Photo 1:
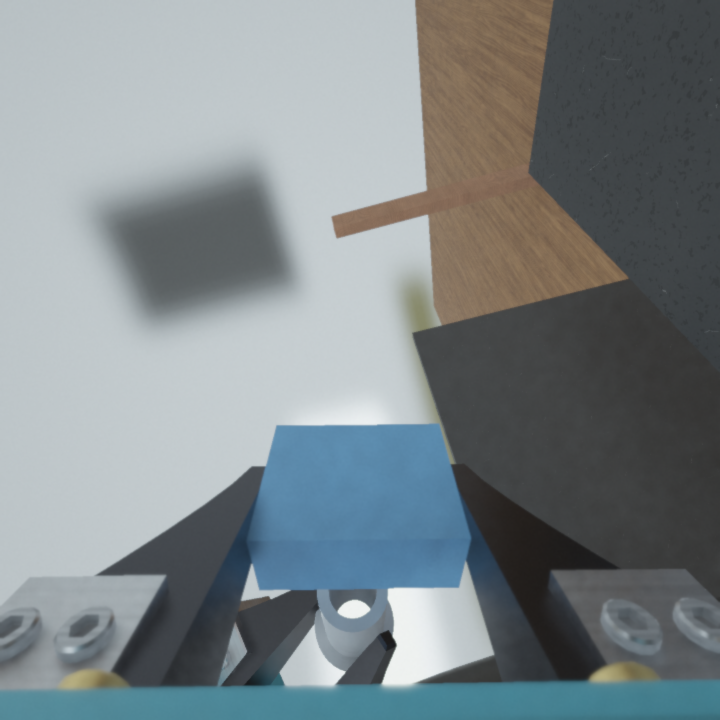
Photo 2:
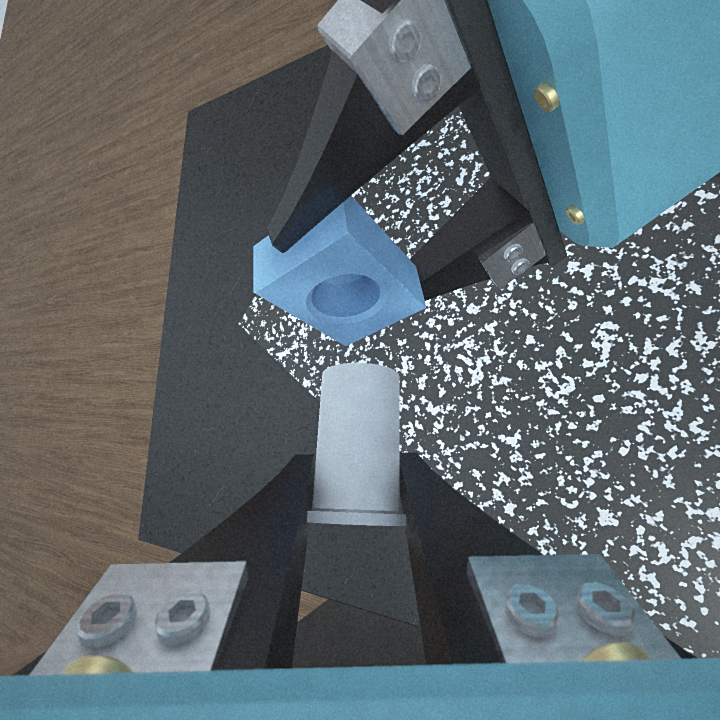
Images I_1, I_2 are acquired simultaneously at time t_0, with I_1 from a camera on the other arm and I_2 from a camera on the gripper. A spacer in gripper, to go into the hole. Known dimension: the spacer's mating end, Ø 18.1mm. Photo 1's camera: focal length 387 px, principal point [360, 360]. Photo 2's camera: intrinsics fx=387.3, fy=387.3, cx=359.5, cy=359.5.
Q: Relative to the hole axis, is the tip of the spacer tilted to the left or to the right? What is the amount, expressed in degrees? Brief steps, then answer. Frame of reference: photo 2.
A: Tip at [360, 376]
30 mm back along its center line: [355, 513]
If it were straight, that would be at [380, 511]
The difference has a component of 24.7 px to the left
At about 4.92 px/mm, that's 24.7 / 4.92 = 5.0 mm
Its rear end leans asin(5.0 / 30) = 10° that way, so its tip points to the right
Answer: Right, 10°

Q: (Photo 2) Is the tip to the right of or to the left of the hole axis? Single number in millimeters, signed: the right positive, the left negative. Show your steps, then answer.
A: Tip at [360, 376], hole at [346, 301]
Gap along the axis ≈ 24.2 mm
Pushed straight in, it lands at [349, 295]
Its miss has a component of 3.3 px to the right
Scale that way ≈ 3.73 px/mm
Offset = 3.3 / 3.73 = 0.9 mm
Answer: 0.9

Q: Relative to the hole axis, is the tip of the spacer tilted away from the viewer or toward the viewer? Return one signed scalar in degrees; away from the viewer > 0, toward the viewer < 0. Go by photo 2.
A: -6

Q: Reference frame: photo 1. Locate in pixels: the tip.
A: [352, 589]

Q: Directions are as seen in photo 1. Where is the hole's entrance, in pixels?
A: [359, 522]

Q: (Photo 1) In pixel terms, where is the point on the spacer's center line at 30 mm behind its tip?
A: [354, 621]

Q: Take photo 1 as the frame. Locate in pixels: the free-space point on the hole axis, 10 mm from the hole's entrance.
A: [359, 548]

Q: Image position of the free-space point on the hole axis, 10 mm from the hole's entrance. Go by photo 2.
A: [351, 332]

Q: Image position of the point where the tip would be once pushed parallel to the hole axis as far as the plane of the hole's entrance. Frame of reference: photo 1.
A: [351, 530]

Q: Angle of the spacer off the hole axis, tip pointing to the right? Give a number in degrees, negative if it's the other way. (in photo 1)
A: 0
